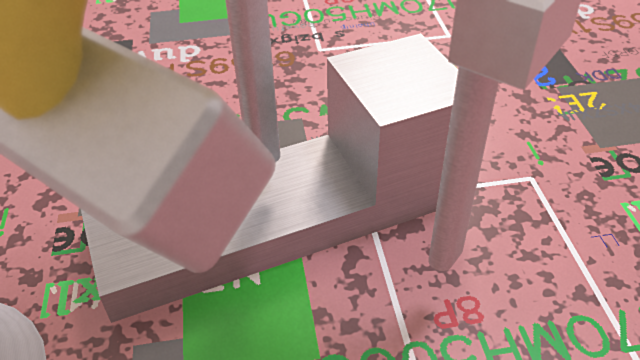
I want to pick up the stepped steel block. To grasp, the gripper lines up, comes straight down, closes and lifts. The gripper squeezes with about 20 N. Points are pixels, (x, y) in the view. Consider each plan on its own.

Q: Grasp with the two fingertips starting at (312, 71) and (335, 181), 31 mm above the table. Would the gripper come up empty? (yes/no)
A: yes

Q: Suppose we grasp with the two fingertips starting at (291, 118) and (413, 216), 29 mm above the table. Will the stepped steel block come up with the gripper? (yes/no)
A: no
